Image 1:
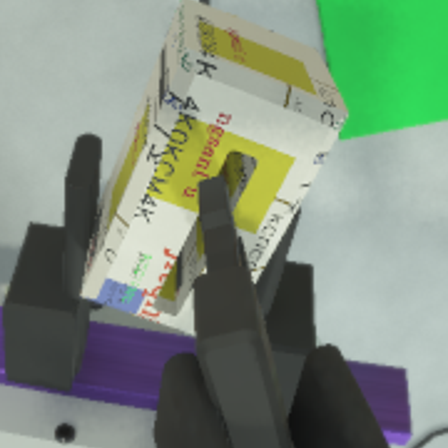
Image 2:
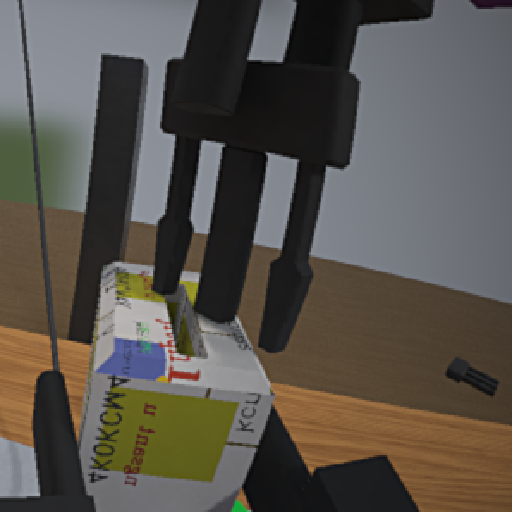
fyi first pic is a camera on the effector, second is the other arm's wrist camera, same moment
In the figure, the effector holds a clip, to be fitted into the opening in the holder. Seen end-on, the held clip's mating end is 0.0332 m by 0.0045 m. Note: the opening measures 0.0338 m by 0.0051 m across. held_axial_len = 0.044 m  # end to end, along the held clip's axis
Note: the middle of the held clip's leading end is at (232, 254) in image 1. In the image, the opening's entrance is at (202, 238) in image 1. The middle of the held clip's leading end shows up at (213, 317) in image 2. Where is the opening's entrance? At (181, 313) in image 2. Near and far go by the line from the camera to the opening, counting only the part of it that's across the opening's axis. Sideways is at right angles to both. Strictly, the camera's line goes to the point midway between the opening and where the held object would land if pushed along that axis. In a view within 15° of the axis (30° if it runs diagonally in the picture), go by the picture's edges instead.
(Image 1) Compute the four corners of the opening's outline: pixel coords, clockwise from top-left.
(230, 148), (259, 159), (176, 317), (150, 308)

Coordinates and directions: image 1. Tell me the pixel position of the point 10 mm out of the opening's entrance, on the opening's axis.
(203, 274)

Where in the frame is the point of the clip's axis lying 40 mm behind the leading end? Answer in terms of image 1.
(255, 430)

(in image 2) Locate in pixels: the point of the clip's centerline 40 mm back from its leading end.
(253, 86)

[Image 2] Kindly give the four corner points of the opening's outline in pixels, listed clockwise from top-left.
(160, 280), (184, 284), (209, 359), (176, 354)

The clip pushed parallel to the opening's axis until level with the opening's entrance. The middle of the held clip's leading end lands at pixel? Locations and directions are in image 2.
(213, 319)

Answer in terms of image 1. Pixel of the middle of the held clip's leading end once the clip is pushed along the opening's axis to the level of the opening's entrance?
(232, 253)

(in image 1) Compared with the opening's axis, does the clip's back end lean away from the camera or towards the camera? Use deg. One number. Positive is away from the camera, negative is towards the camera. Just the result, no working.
-1

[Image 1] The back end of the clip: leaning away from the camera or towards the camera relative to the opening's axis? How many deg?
Towards, 1 degree

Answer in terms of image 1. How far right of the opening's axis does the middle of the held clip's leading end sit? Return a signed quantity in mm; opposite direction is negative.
+4.9

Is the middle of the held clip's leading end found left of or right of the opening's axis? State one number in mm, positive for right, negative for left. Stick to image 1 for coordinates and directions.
+4.9

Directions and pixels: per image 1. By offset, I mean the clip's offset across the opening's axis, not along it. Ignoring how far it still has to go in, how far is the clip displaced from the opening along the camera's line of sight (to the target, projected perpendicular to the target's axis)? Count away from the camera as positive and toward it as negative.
+3.3 mm

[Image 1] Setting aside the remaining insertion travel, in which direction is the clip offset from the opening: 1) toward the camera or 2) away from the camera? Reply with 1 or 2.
2

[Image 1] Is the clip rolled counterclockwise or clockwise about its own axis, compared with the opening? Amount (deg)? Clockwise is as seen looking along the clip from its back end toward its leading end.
Counterclockwise, 39 degrees

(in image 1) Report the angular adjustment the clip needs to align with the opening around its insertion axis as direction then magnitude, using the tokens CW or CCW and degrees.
CW 39

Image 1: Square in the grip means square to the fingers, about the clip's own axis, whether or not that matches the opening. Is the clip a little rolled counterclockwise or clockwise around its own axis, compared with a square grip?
Counterclockwise
